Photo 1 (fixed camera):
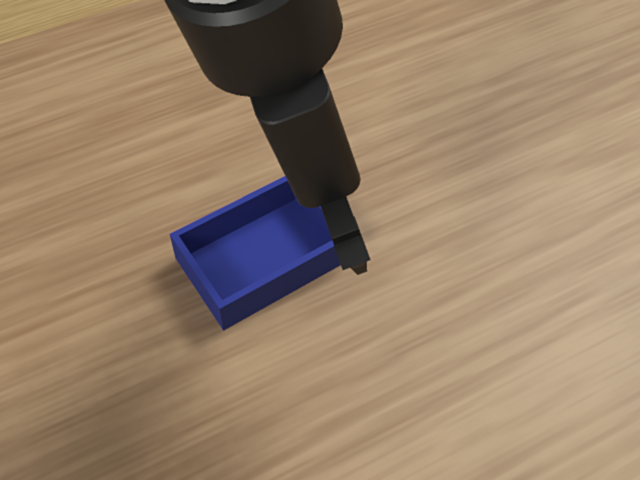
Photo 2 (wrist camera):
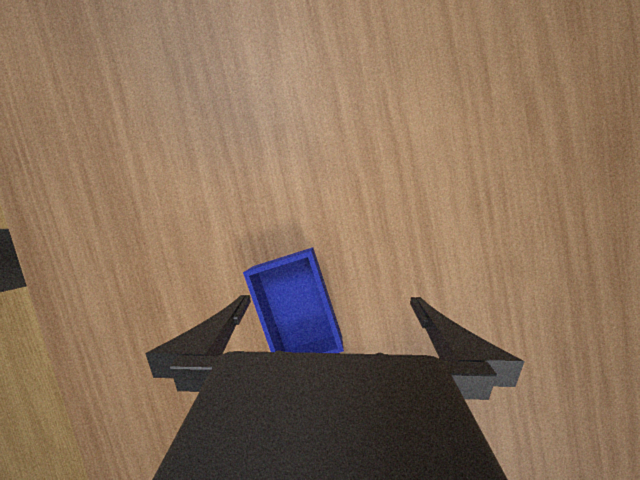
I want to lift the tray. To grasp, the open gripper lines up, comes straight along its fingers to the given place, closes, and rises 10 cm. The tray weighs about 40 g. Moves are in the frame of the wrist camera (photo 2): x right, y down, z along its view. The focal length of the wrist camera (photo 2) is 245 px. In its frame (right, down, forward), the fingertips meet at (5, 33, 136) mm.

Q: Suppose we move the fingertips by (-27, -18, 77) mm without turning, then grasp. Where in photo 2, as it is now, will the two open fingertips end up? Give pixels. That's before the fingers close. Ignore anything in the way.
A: (244, 256) and (346, 256)

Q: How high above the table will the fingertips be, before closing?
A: 18 mm

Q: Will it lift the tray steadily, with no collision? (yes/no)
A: no
